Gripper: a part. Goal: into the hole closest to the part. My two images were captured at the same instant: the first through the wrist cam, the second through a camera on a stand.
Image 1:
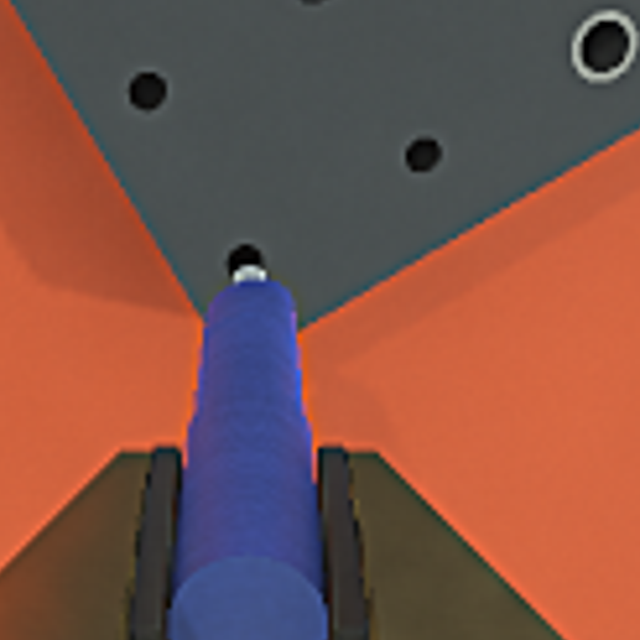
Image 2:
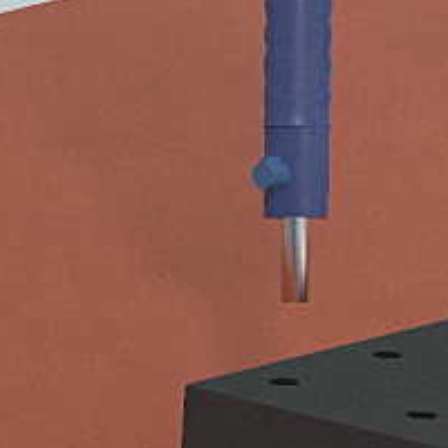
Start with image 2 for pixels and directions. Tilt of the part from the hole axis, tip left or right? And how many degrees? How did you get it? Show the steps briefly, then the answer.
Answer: Tip at (294, 302)
30 mm back along its center line: (297, 79)
If it were straight, that would be at (308, 82)
The difference has a component of 10.9 px left
At about 7.58 px/mm, that's 10.9 / 7.58 = 1.4 mm
Its rear end leans asin(1.4 / 30) = 3° that way, so its tip points right
So: 3° right
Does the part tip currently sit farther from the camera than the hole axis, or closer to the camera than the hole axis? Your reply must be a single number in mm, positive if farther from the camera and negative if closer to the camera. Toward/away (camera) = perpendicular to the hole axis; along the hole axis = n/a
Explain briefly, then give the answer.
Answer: Image 2: tip at (294, 302), hole at (283, 381)
Image 1: tip at (249, 281), hole at (245, 262)
Let g be the gap along the axis, d the offset away from image 2's camera, and s the offset to the right in image 2
s ≈ 0.8 mm
In image 2 it looks 10.6 mm out along the axis: 0.97 g + 0.25 d = 10.6
In image 1 it looks 1.9 mm out along the axis: 0.4 g - 0.75 d - 0.53 s = 1.9
Solving: g = 10.3 mm, d = 2.4 mm
So: +2.4
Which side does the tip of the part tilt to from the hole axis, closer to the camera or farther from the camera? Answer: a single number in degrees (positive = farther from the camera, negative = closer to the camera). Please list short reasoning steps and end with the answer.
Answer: If it were straight, the part would be seen about 77° from end-on
It's seen about 90° from end-on
Its rear end leans 90 - 77 = 13° farther from the camera, so its tip points closer to the camera
So: -13
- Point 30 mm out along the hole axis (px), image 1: (314, 366)
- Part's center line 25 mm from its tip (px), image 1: (249, 366)
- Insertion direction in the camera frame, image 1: [-0.19, -0.45, 0.87]
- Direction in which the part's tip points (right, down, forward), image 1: [0.04, -0.43, 0.90]
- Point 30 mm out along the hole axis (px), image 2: (297, 161)
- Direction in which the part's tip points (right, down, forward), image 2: [0.00, 1.00, -0.09]
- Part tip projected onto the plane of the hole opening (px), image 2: (289, 377)
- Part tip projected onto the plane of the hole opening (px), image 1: (229, 249)
